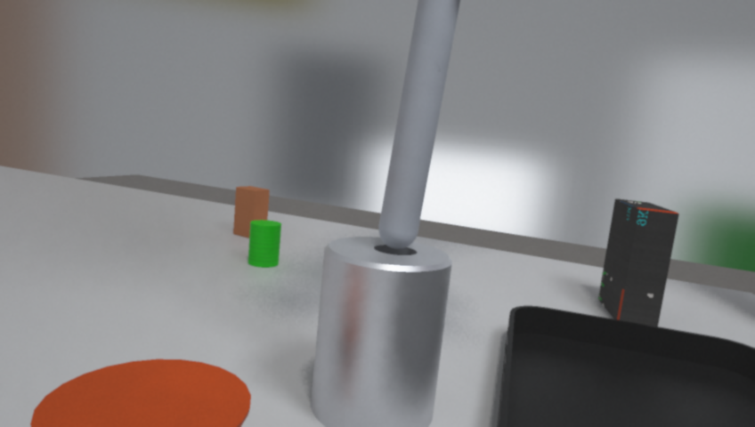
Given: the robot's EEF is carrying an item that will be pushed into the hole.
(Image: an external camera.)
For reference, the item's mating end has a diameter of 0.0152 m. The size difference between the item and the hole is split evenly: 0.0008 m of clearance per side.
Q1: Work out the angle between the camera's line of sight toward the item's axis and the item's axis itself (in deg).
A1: 79

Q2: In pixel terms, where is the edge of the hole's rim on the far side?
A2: (395, 245)

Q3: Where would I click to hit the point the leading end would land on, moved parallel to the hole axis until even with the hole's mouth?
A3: (394, 249)

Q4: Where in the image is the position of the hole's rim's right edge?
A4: (417, 252)

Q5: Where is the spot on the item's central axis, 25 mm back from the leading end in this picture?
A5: (406, 184)

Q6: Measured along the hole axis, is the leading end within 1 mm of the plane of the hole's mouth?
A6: yes

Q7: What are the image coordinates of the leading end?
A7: (394, 247)

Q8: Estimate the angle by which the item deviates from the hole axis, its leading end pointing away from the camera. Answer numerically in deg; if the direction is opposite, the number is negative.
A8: -2

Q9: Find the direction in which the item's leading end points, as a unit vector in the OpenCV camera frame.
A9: [-0.17, 0.98, 0.13]

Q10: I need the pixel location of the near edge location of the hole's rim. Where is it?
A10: (394, 254)

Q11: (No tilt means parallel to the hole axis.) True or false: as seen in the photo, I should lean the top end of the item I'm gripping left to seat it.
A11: True

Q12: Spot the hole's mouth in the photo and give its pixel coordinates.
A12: (395, 249)
